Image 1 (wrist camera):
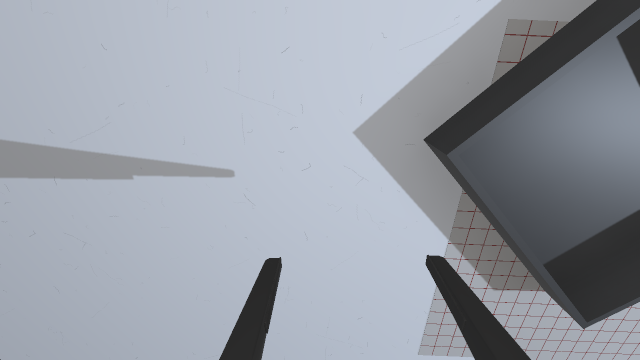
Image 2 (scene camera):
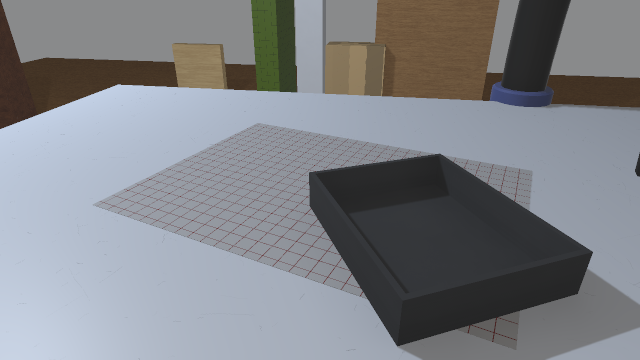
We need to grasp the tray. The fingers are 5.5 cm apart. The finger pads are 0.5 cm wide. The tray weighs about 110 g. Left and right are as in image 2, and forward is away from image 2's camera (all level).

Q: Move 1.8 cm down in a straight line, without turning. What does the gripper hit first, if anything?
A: Nothing
